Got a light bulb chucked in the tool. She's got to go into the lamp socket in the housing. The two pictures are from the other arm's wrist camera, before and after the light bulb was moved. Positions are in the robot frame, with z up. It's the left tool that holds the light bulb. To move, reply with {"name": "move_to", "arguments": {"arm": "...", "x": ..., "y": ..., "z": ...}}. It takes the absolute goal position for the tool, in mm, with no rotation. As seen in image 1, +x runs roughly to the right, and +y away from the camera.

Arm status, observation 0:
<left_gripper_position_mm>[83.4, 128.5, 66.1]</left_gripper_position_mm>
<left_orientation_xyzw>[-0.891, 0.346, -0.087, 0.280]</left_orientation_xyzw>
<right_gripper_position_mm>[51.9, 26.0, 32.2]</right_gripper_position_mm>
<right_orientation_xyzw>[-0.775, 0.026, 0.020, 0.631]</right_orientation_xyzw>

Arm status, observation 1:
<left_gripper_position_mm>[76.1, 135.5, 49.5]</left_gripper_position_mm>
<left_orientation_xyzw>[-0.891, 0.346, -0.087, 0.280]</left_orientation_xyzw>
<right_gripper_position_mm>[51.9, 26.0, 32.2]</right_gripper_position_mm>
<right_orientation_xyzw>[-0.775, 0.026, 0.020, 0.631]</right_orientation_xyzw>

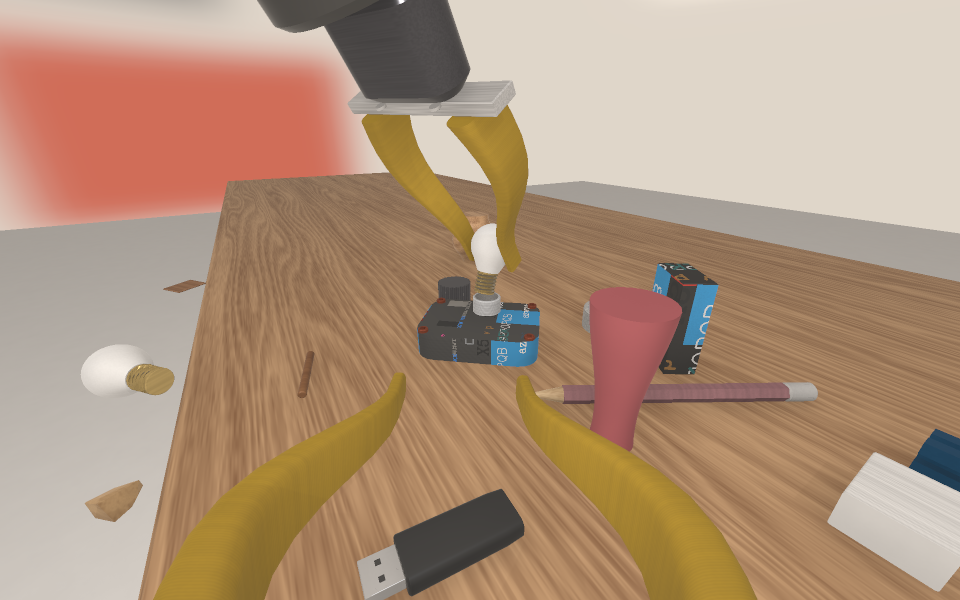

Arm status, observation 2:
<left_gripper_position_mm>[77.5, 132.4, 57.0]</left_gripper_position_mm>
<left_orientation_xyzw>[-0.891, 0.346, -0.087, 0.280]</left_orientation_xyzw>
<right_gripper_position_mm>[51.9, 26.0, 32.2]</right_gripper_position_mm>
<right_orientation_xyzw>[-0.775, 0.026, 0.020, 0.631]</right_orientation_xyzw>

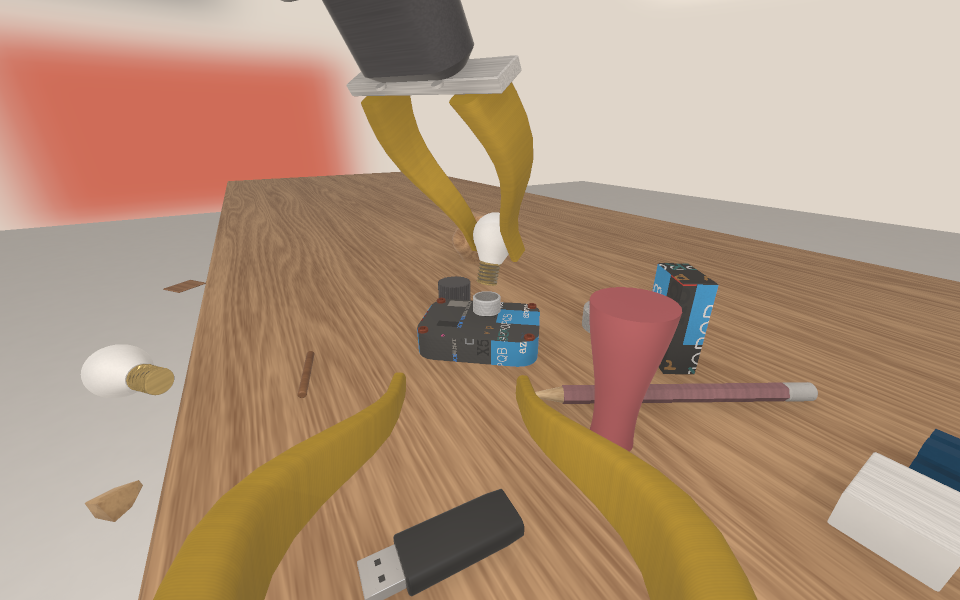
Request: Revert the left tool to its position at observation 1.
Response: {"name": "move_to", "arguments": {"arm": "left", "x": 76.1, "y": 135.5, "z": 49.5}}
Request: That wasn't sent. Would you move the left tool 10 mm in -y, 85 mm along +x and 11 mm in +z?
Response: {"name": "move_to", "arguments": {"arm": "left", "x": 162.5, "y": 122.4, "z": 68.0}}
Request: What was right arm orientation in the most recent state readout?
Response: [-0.775, 0.026, 0.020, 0.631]
